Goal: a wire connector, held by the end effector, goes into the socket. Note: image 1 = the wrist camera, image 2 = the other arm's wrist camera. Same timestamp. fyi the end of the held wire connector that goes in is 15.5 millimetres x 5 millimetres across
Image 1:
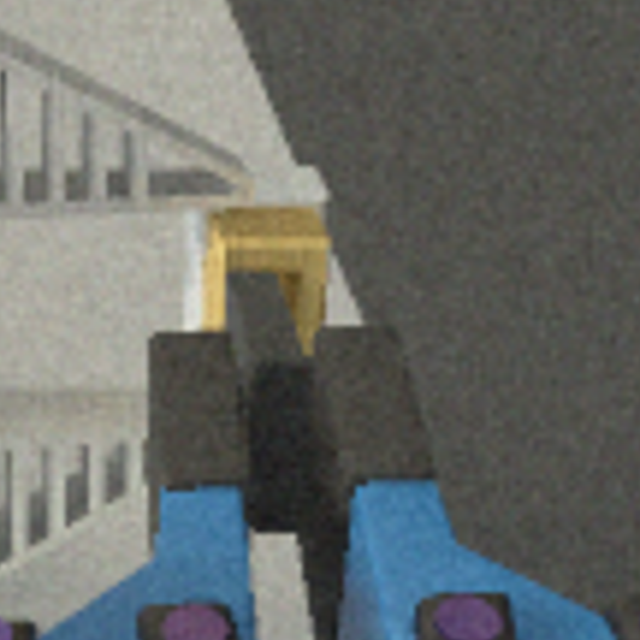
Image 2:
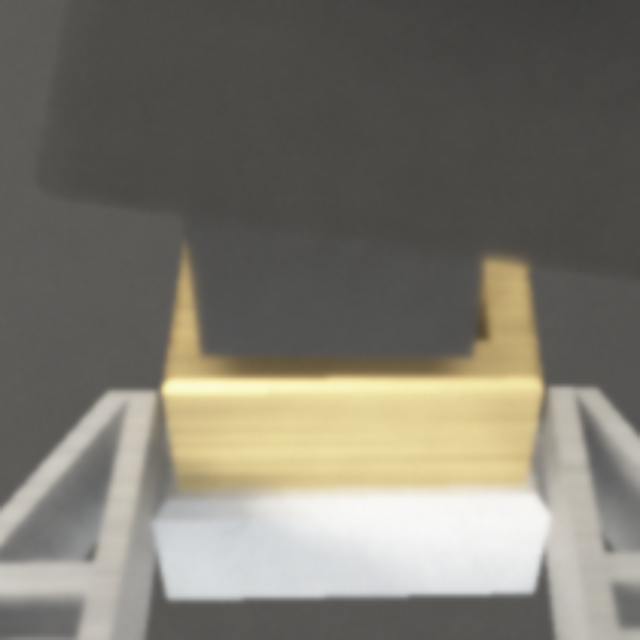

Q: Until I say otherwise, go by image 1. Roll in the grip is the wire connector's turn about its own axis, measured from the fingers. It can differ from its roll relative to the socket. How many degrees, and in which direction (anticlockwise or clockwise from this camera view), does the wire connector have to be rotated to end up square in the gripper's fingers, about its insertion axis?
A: 3°, anticlockwise
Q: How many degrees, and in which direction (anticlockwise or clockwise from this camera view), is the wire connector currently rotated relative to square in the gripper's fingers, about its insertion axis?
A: 3°, clockwise
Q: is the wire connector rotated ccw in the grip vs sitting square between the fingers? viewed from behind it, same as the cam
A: no
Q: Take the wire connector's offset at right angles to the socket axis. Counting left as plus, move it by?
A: -2.5 mm
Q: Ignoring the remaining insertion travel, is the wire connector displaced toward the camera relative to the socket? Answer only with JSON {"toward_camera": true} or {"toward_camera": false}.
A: {"toward_camera": true}
